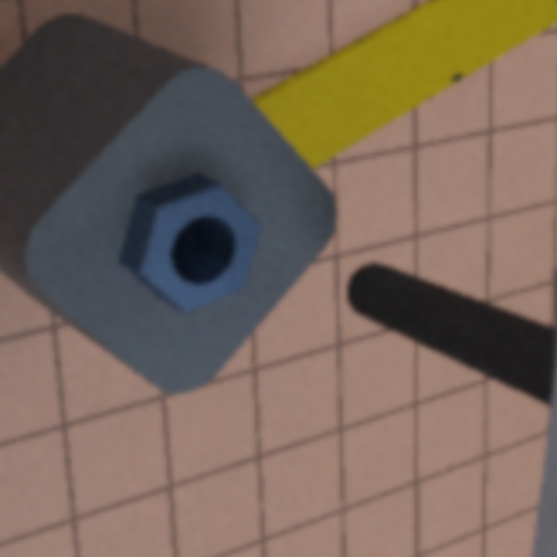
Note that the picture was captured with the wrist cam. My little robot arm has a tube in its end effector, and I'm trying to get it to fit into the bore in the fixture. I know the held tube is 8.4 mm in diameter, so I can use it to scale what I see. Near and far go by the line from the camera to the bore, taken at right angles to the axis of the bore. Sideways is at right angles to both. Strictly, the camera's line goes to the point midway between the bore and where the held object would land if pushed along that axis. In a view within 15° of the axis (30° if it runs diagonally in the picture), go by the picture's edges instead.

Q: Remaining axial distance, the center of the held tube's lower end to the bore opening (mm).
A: 6 mm
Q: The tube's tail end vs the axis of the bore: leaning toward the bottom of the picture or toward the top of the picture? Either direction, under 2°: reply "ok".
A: ok
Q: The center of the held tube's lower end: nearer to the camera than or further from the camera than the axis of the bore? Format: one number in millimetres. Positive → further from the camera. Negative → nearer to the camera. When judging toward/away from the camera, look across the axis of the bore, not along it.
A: 24
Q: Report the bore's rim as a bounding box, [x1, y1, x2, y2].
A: [170, 215, 236, 284]
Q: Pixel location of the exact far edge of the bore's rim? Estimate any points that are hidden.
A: (230, 264)
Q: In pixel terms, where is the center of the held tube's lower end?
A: (373, 290)
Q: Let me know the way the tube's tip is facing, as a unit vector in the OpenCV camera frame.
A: [-0.47, -0.14, 0.87]
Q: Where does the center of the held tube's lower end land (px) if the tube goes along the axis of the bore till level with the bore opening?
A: (348, 277)
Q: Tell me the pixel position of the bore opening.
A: (203, 250)
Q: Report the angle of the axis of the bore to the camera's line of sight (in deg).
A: 34°
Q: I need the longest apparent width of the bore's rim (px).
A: 73 px
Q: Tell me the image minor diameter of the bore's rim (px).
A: 61 px
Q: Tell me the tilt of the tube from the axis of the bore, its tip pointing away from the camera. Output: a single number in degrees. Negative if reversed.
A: 20
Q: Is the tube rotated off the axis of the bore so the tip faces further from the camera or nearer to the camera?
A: Further
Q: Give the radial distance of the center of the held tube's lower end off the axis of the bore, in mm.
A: 25 mm
